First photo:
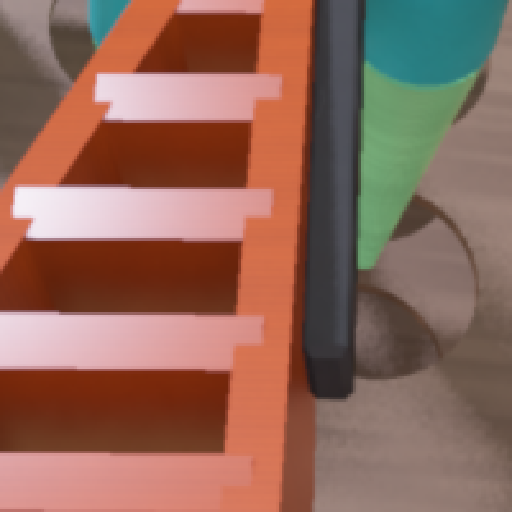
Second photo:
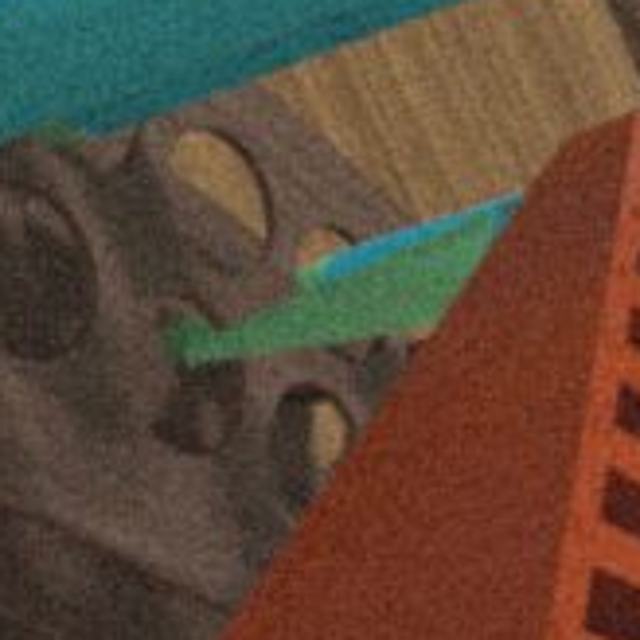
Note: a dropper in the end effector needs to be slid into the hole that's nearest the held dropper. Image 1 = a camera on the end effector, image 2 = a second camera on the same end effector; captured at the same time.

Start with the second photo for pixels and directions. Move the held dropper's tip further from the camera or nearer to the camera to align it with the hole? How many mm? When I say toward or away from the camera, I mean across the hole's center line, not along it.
0.0 mm
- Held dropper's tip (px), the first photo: [364, 257]
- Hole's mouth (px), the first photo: [374, 279]
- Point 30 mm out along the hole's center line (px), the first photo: [421, 92]
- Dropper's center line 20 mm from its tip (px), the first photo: [393, 137]
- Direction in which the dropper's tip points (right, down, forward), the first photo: [-0.12, 0.55, 0.83]
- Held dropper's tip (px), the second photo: [191, 354]
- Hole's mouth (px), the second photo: [187, 372]
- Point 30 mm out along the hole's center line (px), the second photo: [456, 295]
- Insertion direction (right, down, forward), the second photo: [-0.88, 0.26, 0.39]
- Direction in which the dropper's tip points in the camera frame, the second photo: [-0.88, 0.26, 0.39]
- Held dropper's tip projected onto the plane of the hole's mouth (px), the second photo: [183, 356]
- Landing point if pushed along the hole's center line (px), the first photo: [363, 263]
